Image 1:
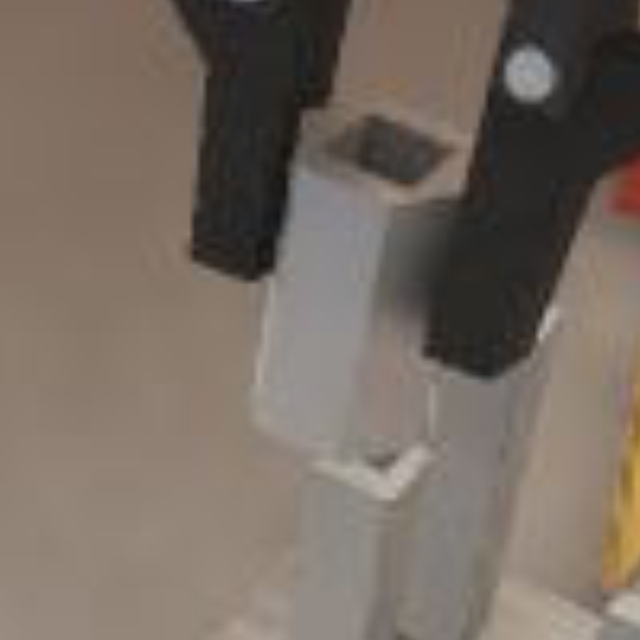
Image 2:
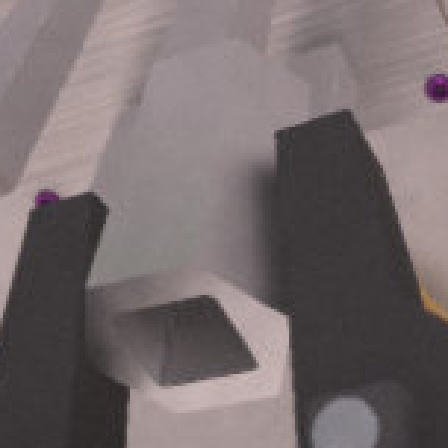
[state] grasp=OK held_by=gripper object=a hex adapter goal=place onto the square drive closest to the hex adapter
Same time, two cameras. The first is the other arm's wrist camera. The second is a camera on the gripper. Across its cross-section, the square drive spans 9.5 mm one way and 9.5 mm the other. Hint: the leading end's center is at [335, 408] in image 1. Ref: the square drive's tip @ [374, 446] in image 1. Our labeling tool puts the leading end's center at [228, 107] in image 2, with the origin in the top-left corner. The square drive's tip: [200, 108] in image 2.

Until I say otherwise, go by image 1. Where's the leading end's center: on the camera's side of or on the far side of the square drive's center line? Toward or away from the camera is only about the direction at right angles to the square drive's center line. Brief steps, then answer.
Image 1: leading end at [335, 408], square drive at [374, 446]
Image 2: leading end at [228, 107], square drive at [200, 108]
Let g be the gap along the axis, d the offset away from image 1's camera, and s the offset to the right in image 1
s ≈ -4.7 mm
In image 1 it looks 3.1 mm out along the axis: 0.76 g + 0.65 d + 0.01 s = 3.1
In image 2 it looks 2.9 mm across the axis (right is positive): 0.88 d - 0.48 s = 2.9
Solving: g = 3.5 mm, d = 0.7 mm
So: far side

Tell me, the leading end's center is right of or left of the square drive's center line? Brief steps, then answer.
Leading end at [335, 408], square drive at [374, 446]
Gap along the axis ≈ 3.5 mm
Pushed straight on, it lands at [330, 434]
Its miss has a component of 45.3 px left
Scale that way ≈ 9.7 px/mm
Offset = 45.3 / 9.7 = 4.7 mm
So: left

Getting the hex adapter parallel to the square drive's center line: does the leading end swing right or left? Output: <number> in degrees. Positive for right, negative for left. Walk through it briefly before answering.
Leading end at [335, 408]
30 mm back along its center line: [387, 160]
If it were straight, that would be at [373, 166]
The difference has a component of 12.2 px right
At about 10.64 px/mm, that's 12.2 / 10.64 = 1.1 mm
Its back end leans asin(1.1 / 30) = 2° that way, so its leading end points left
So: 2

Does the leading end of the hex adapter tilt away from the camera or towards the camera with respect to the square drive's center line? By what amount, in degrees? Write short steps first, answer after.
Leading end at [335, 408]
30 mm back along its center line: [387, 160]
If it were straight, that would be at [373, 166]
The difference has a component of 8.1 px away from the camera
At about 5.91 px/mm, that's 8.1 / 5.91 = 1.4 mm
Its back end leans asin(1.4 / 30) = 3° that way, so its leading end points towards the camera
So: 3° towards
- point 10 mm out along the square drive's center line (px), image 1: [388, 371]
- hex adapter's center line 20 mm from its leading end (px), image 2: [203, 243]
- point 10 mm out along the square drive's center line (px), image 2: [186, 163]
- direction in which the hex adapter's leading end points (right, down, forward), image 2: [0.12, -0.55, 0.83]
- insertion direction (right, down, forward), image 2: [0.13, -0.50, 0.86]
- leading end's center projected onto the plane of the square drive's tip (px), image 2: [232, 89]
